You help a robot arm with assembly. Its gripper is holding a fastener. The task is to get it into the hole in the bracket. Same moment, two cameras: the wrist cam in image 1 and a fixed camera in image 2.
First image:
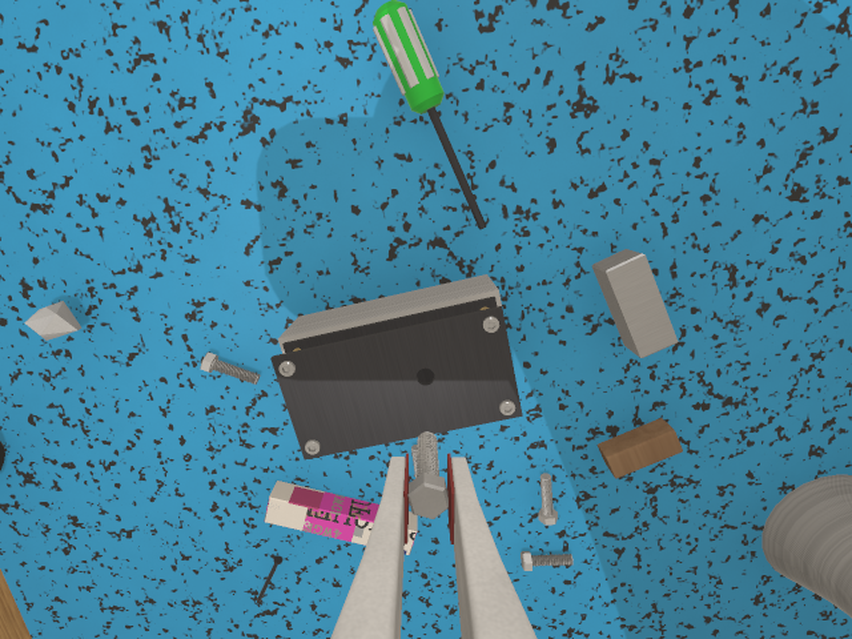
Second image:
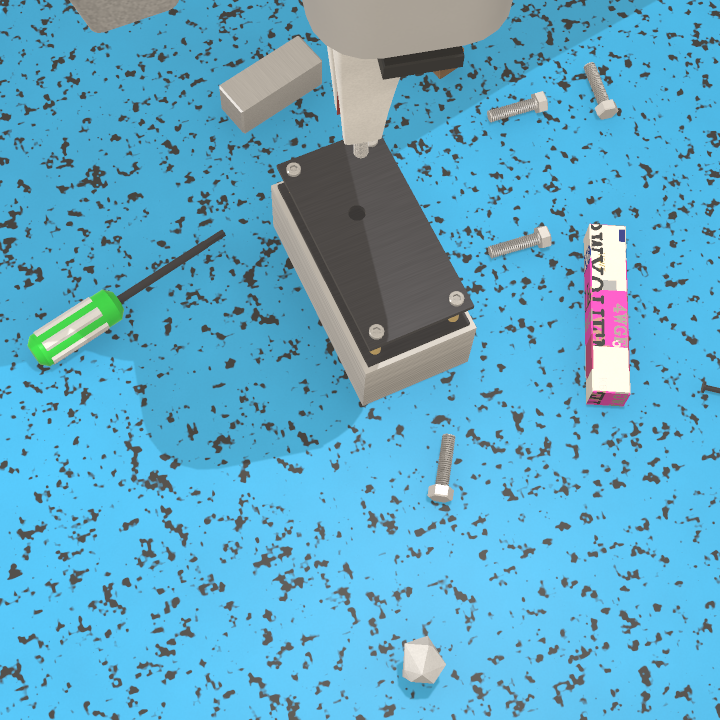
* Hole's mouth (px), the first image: (425, 376)
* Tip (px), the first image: (427, 440)
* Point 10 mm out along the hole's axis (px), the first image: (425, 387)
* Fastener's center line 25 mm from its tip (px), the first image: (428, 493)
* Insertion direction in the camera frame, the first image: [0.02, -0.26, 0.96]
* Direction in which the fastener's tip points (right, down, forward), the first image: [0.02, -0.27, 0.96]
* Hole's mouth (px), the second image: (357, 212)
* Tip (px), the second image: (360, 152)
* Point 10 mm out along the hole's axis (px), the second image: (357, 201)
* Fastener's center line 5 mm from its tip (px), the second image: (361, 145)
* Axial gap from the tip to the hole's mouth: 48 mm
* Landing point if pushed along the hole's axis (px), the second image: (357, 212)
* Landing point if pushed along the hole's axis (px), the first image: (425, 377)
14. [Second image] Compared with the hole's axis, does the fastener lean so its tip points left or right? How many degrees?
0°
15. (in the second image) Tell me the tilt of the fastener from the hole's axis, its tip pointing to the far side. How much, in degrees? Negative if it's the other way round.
0
